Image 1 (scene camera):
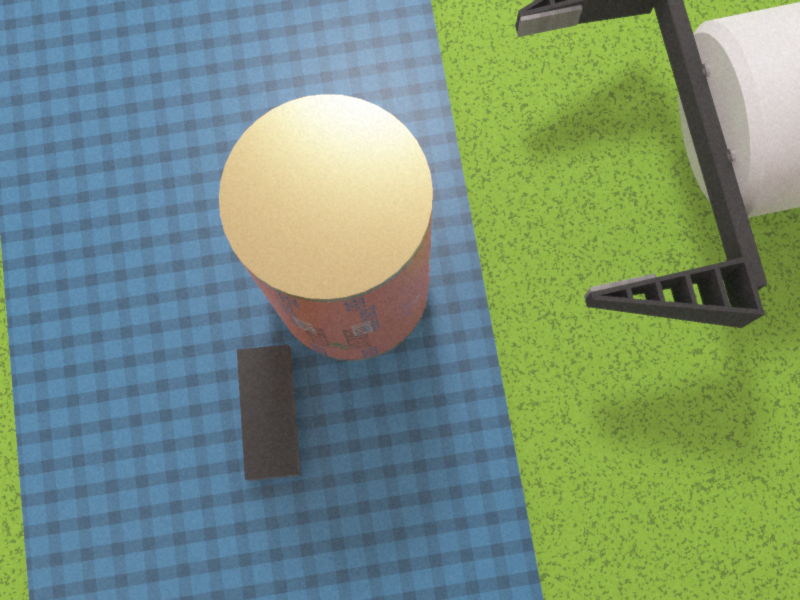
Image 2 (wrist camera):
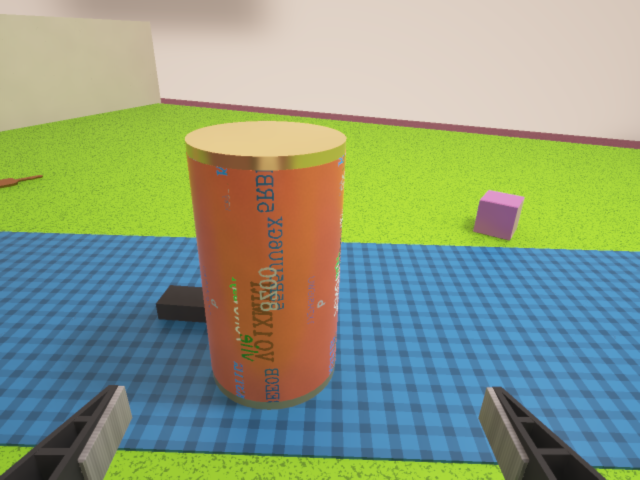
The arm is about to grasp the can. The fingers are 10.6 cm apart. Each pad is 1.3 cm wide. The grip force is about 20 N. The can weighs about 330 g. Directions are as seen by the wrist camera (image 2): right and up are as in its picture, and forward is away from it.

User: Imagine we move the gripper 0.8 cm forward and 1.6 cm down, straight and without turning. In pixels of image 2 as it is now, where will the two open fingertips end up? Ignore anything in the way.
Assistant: [139, 443] and [470, 443]

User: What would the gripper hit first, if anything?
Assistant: Nothing

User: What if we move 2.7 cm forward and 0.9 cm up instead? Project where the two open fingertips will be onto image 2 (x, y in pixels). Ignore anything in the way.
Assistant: [163, 348] and [453, 350]

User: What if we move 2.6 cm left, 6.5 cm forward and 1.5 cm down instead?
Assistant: [137, 378] and [369, 379]

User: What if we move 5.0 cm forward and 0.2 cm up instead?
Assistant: [184, 350] and [435, 351]

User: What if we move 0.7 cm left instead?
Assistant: [104, 401] and [457, 402]
